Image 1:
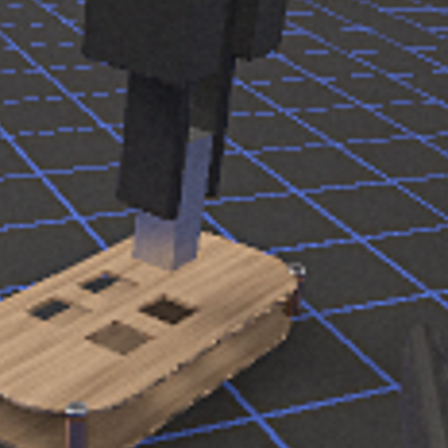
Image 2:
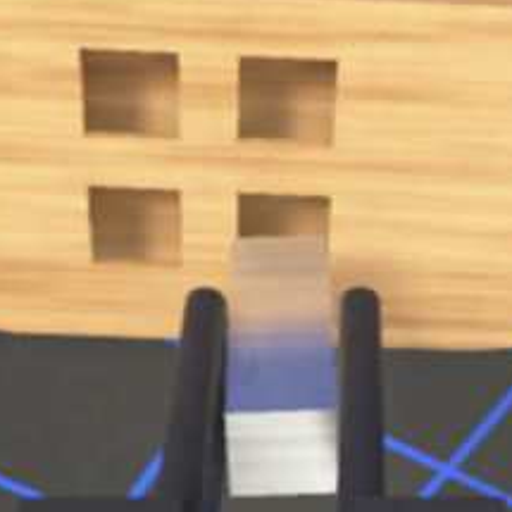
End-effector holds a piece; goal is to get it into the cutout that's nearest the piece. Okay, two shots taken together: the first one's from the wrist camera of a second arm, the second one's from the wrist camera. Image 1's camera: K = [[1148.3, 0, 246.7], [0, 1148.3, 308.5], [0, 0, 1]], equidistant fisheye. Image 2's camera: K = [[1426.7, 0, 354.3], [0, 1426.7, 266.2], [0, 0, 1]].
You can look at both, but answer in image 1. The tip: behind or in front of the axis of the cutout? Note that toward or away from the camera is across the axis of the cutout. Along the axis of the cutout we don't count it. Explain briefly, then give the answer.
Image 1: tip at [164, 258], cutout at [168, 308]
Image 2: tip at [280, 275], cutout at [282, 233]
Let g be the gap along the axis, d the offset away from image 1's camera, and s the offset to the right in image 1
s ≈ -1.9 mm
In image 1 it looks 13.2 mm out along the axis: 0.88 g + 0.47 d = 13.2
In image 2 it looks 5.5 mm out along the axis: 0.54 g - 0.51 d + 0.67 s = 5.5
Solving: g = 14.1 mm, d = 1.7 mm
So: Behind
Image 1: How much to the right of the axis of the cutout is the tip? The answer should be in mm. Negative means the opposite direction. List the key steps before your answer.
Tip at [164, 258], cutout at [168, 308]
Gap along the axis ≈ 14.1 mm
Pushed straight in, it lands at [161, 305]
Its miss has a component of 7.2 px to the left
Scale that way ≈ 3.75 px/mm
Offset = 7.2 / 3.75 = 1.9 mm
So: -1.9
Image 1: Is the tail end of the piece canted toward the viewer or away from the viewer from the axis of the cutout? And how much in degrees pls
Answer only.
2° away
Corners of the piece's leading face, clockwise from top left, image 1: [131, 257], [158, 244], [196, 258], [171, 272]
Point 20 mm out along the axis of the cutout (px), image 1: [173, 240]
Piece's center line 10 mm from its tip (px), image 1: [168, 222]
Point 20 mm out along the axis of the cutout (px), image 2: [276, 316]
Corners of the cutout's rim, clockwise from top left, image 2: [236, 192], [331, 196], [327, 274], [236, 270]
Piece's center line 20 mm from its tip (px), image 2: [281, 371]
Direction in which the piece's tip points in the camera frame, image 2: [-0.05, -0.57, 0.82]
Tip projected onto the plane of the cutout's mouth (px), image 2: [284, 219]
